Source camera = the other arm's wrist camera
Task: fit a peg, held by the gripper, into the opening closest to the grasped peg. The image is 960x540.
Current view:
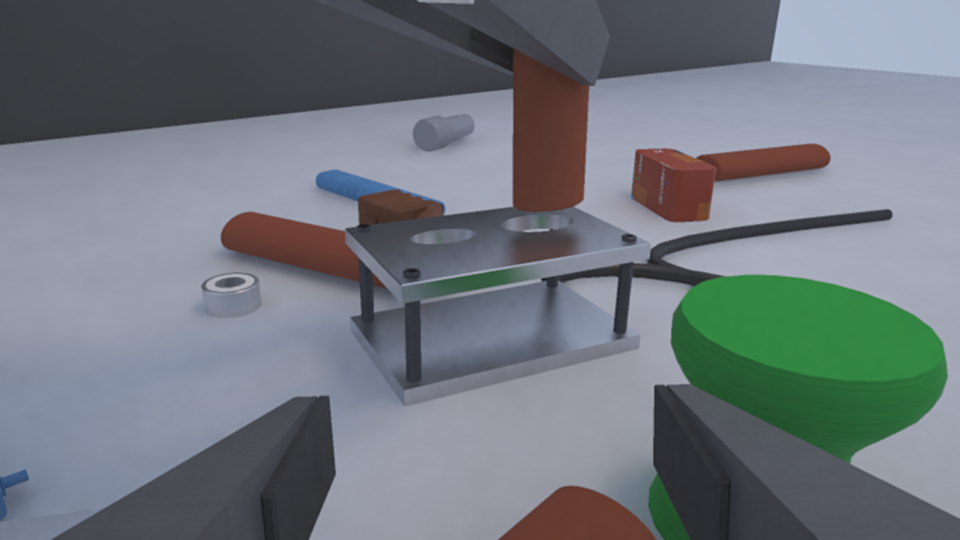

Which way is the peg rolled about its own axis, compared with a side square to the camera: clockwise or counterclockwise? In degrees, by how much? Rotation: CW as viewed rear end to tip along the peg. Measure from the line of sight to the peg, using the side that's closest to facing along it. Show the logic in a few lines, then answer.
Across its tip, its midline runs from x=517, y=209 to x=578, y=198
Square to the camera, that would run from x=512, y=203 to x=584, y=204
So it's rolled about 33° counterclockwise
=> 33 degrees counterclockwise
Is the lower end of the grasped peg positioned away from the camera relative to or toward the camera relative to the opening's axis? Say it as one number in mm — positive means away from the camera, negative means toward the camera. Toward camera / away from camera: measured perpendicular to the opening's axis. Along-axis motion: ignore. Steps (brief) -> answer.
Tip at x=548, y=203, opening at x=537, y=222
Gap along the axis ≈ 7.1 mm
Pushed straight in, it lands at x=547, y=221
Its miss has a component of 1.3 px away from the camera
Scale that way ≈ 0.8 px/mm
Offset = 1.3 / 0.8 = 1.6 mm
=> 1.6
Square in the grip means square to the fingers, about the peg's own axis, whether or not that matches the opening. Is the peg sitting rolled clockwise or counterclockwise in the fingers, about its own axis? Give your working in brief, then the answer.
Across its tip, its midline runs from x=517, y=209 to x=578, y=198
Square in the fingers, that would run from x=527, y=212 to x=568, y=195
So it's rolled about 22° clockwise
=> Clockwise
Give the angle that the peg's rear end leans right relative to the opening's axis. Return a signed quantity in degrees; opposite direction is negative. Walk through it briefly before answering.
Tip at x=548, y=203
30 mm back along its center line: x=550, y=124
If it were straight, that would be at x=553, y=124
The difference has a component of 2.3 px left
At about 2.77 px/mm, that's 2.3 / 2.77 = 0.8 mm
Its rear end leans asin(0.8 / 30) = 2° that way, so its tip points right
=> -2
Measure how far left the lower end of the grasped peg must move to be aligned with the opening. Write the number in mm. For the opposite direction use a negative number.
3.7
